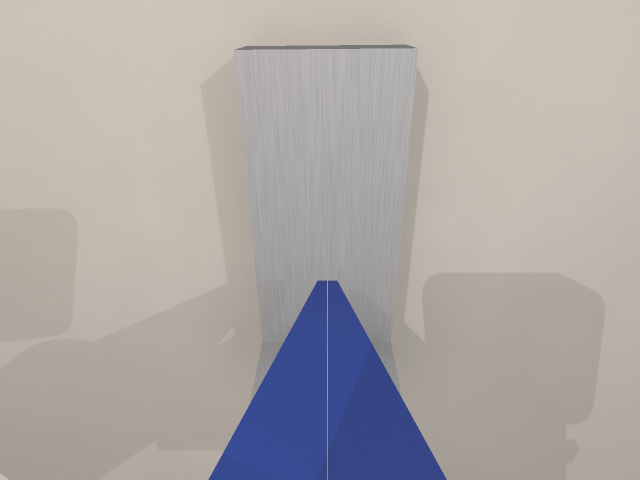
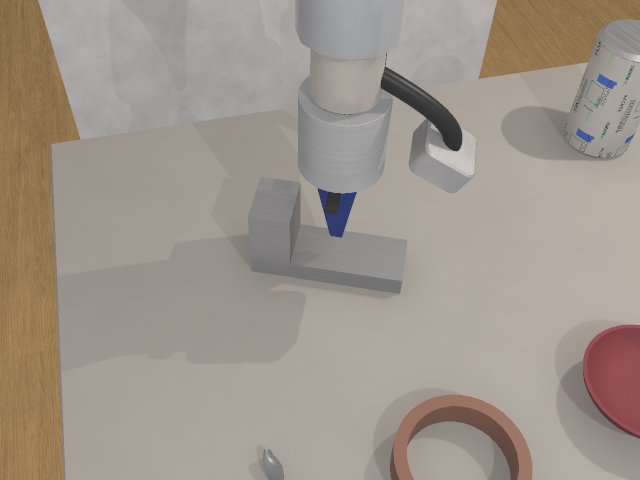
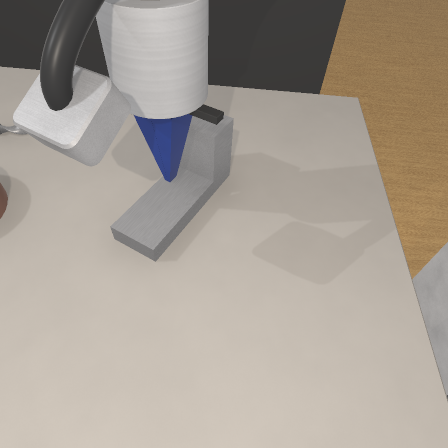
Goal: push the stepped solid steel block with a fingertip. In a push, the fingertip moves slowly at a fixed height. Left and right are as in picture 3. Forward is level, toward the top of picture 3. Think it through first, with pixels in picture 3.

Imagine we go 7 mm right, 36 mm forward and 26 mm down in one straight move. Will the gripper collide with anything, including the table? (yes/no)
Path of the gripper's tip: [171, 178] to [183, 172]
Height above the table: 38 mm to 12 mm
After 31 mm, a finger hits the stepped solid steel block at [183, 124].
Answer: yes
